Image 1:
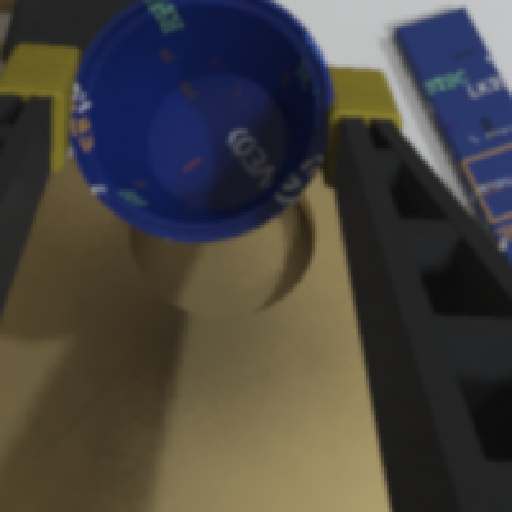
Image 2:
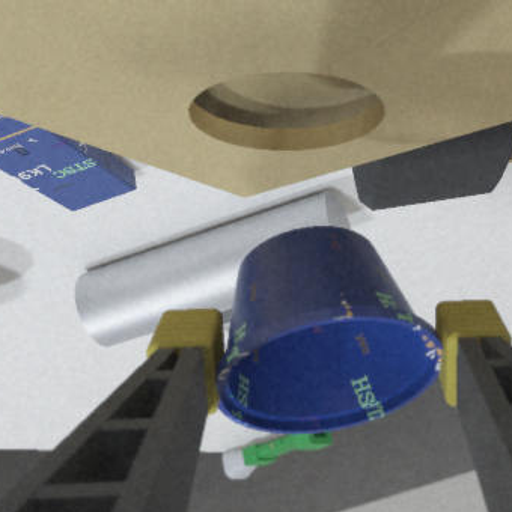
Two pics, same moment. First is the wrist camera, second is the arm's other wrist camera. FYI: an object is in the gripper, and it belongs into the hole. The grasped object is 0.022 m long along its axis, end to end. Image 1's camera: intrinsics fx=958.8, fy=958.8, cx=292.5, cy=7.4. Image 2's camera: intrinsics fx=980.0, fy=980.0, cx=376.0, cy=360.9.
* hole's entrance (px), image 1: [223, 227]
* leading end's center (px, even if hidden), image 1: [218, 141]
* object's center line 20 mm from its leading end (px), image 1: [202, 108]
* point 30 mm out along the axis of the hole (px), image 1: [235, 135]
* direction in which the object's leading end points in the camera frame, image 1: [0.04, 0.36, 0.93]
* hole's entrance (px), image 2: [287, 115]
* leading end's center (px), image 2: [308, 270]
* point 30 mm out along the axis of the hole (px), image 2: [292, 284]
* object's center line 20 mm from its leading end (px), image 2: [329, 371]
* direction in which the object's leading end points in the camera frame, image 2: [-0.20, -0.86, 0.47]
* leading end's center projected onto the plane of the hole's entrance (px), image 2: [303, 115]
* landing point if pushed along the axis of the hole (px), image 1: [209, 225]

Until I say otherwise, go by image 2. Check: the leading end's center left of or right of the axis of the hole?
right

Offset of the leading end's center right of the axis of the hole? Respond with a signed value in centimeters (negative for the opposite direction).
0.27

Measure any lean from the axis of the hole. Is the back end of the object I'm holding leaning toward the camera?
Yes.

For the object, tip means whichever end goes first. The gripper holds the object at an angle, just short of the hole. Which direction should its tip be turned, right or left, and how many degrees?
Right, 8 degrees

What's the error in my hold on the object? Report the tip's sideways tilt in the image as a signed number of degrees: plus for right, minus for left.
-8°

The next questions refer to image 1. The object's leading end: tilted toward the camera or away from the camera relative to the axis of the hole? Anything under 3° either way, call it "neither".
away

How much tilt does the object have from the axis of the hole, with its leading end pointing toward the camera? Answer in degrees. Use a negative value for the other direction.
-21
